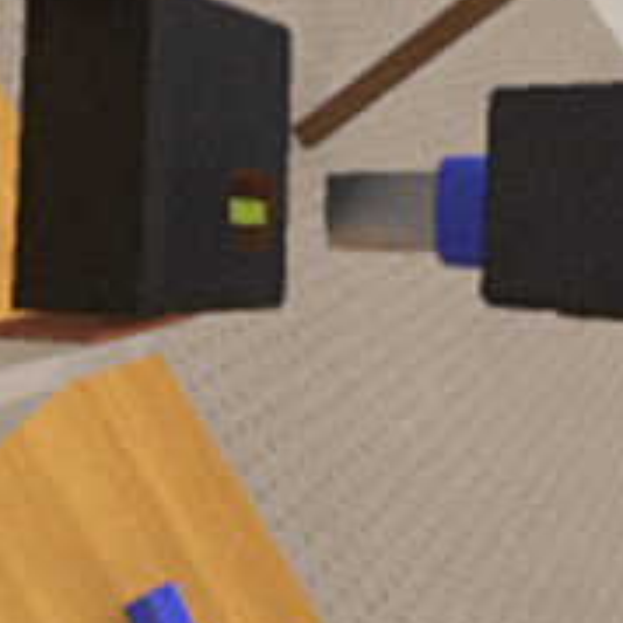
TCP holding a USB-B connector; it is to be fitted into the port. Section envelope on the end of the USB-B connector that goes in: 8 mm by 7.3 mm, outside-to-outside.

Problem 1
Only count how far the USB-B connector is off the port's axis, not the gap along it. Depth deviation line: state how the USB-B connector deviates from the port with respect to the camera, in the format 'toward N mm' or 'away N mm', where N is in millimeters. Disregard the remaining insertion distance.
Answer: away 6 mm
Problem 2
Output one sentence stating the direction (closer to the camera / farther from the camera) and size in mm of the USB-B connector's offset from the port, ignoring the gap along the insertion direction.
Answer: The USB-B connector is 6 mm farther from the camera.
